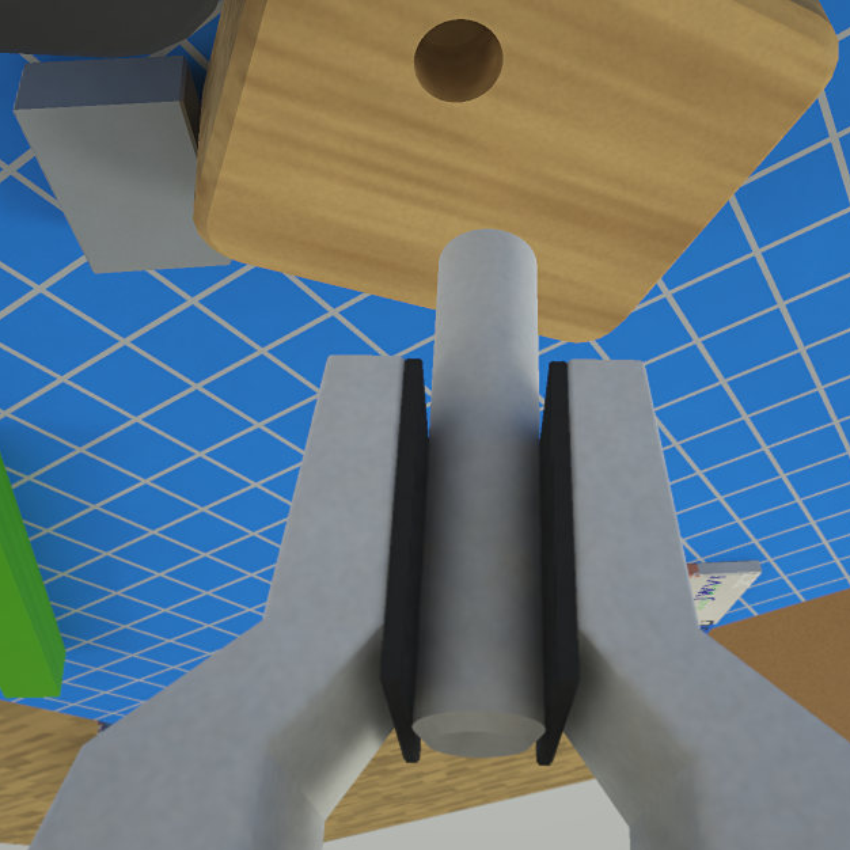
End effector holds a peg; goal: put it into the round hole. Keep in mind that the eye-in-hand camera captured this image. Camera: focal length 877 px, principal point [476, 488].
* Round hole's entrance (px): [458, 62]
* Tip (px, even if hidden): [487, 257]
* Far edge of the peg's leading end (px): [491, 283]
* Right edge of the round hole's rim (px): [502, 54]
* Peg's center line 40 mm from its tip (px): [480, 638]
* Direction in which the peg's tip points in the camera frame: [0.02, -0.86, 0.50]
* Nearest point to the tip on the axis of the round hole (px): [486, 236]
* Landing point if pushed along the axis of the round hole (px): [460, 85]
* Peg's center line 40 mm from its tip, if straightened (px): [547, 634]

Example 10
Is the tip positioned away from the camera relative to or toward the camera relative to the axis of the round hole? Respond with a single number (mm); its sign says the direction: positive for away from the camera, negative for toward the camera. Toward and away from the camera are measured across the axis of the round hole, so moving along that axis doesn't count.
3

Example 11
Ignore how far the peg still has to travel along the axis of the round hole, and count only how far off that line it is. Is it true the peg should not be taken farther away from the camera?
Yes

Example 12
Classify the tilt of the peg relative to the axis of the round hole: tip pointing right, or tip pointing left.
Right

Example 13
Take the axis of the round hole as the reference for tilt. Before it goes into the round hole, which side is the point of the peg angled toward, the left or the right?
It's angled toward the right.
